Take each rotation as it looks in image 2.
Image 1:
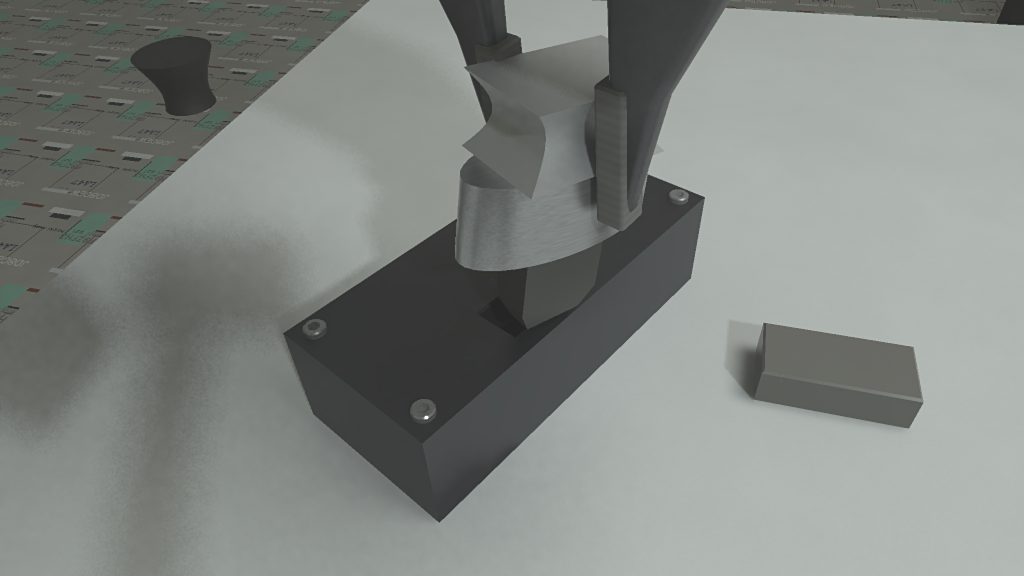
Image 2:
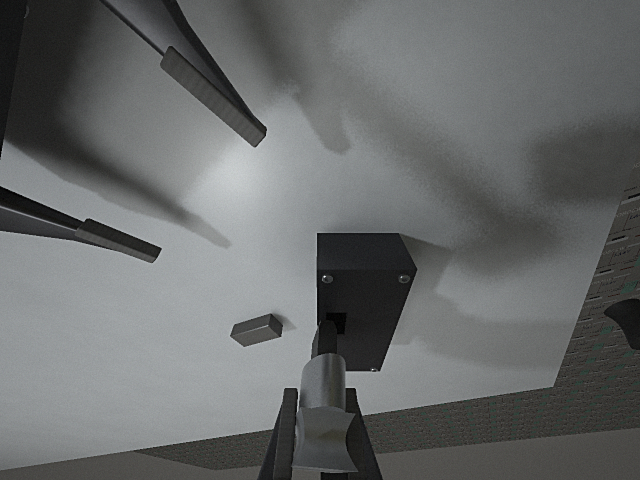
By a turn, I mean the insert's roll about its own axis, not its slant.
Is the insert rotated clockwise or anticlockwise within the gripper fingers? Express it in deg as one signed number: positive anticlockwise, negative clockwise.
-11.4
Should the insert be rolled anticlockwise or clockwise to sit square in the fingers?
Anticlockwise
